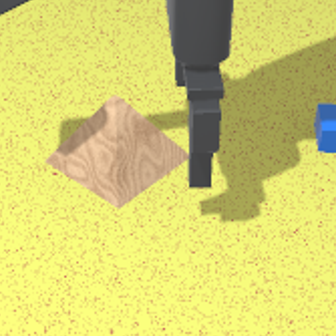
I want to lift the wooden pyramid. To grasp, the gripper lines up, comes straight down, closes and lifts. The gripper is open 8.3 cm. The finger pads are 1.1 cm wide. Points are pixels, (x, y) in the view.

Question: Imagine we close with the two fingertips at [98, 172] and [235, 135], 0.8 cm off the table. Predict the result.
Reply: A finger hits the wooden pyramid on the way in.
